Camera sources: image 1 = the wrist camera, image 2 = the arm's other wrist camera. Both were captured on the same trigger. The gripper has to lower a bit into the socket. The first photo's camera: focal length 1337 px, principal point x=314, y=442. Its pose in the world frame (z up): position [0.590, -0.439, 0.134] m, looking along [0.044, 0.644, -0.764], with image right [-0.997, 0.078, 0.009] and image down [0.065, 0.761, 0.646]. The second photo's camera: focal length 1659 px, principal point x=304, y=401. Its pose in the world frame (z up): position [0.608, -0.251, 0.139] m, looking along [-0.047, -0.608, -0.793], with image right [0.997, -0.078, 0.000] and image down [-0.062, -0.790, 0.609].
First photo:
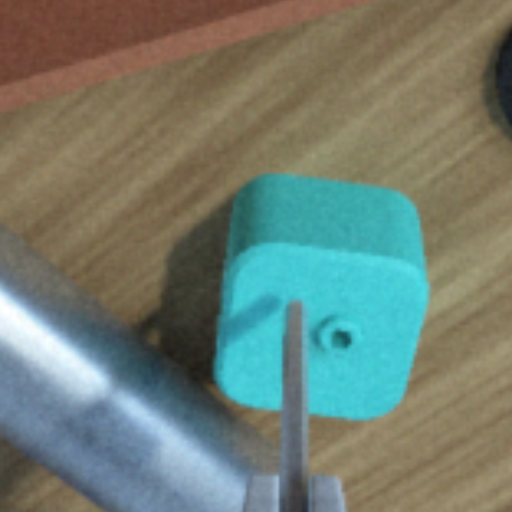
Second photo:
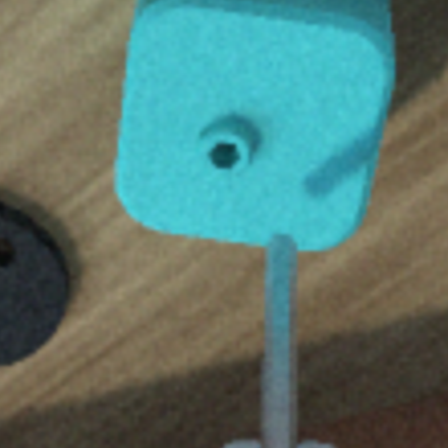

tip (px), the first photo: x=296, y=308
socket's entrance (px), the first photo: x=340, y=339
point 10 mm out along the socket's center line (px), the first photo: x=342, y=385
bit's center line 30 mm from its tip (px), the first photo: x=294, y=458
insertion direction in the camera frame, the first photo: [-0.01, -0.65, 0.76]
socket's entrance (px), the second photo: x=224, y=155
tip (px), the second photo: x=281, y=243
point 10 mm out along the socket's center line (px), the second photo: x=220, y=206
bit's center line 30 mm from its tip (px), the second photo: x=279, y=432
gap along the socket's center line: 4 mm
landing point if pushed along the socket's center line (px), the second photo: x=282, y=222
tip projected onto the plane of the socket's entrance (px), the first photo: x=296, y=290
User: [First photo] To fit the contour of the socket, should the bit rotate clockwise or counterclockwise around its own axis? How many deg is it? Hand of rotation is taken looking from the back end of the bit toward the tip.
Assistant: Hard to tell from this view: somewhere between 23.0 degrees clockwise and 11.0 degrees counterclockwise. A closer look or another angle would help.
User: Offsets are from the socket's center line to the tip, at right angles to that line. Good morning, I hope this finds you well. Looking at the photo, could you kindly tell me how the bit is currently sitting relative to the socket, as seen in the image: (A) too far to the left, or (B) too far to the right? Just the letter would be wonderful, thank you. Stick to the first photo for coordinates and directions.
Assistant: A
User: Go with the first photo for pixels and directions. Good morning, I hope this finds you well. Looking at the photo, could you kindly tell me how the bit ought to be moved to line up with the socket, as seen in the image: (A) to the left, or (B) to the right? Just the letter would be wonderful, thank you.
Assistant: B
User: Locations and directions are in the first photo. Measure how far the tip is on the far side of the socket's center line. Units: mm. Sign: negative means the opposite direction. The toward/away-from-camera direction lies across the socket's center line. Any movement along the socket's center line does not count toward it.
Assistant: -8
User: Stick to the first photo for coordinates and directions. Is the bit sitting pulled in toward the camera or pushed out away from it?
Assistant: Pulled in toward the camera, 8 mm.
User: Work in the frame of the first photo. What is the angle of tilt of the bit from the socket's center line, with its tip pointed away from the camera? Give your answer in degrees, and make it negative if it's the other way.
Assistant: +1.3
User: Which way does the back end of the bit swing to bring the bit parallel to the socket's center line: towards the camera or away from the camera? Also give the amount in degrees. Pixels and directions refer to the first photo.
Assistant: away, 1.3 degrees
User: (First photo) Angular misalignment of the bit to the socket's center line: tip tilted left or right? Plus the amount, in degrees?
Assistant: right, 0.2 degrees
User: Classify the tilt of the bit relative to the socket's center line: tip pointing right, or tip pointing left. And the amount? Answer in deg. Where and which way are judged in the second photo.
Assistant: left, 0.3 degrees
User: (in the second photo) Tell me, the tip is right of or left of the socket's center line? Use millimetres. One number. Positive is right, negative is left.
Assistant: +6
